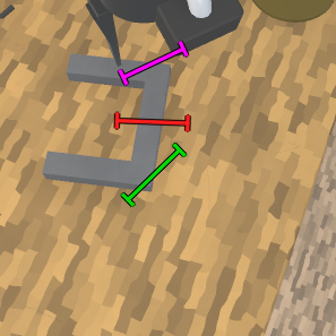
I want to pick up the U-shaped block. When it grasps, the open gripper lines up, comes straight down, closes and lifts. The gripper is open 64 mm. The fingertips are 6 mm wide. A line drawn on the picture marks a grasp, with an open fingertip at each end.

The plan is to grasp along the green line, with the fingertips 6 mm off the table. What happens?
It slips out as the fingers close.
